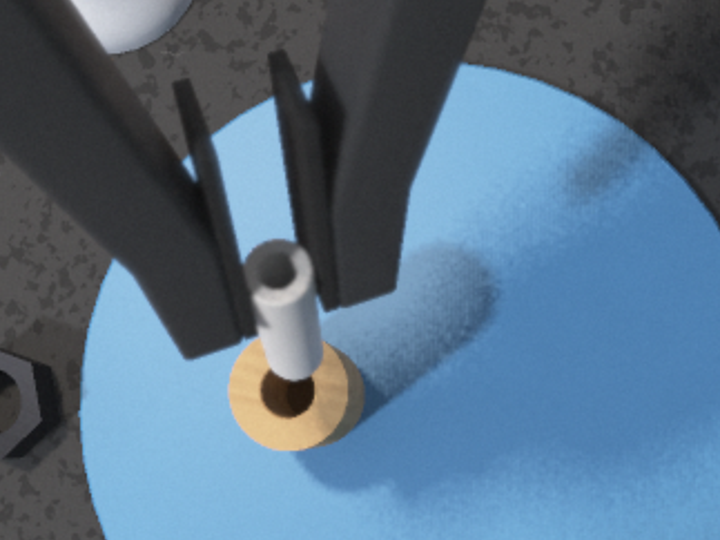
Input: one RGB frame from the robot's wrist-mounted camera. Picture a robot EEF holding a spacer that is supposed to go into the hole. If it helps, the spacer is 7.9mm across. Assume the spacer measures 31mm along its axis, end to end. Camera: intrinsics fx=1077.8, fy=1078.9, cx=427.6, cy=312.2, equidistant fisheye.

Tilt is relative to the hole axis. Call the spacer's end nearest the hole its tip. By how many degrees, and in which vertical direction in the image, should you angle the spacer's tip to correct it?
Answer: 13.0° up

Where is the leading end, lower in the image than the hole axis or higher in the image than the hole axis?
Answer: higher

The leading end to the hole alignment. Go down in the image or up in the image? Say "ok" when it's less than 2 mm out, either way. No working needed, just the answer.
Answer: down

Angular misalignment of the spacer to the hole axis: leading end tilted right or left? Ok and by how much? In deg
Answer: left, 5.1 degrees

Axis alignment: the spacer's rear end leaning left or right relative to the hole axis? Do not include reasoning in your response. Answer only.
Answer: right
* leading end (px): (294, 352)
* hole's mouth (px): (287, 390)
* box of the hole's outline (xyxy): [260, 362, 314, 417]
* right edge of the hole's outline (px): (315, 390)
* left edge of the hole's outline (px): (260, 390)
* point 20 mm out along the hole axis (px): (264, 386)
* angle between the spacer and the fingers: 12.8 degrees
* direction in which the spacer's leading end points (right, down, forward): [-0.05, 0.32, 0.95]

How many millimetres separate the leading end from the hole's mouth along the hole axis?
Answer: Hard to tell when looking along the axis: about 12 to 31 mm. A look from the side would settle it.
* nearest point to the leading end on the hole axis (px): (259, 385)
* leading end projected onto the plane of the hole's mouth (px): (318, 361)
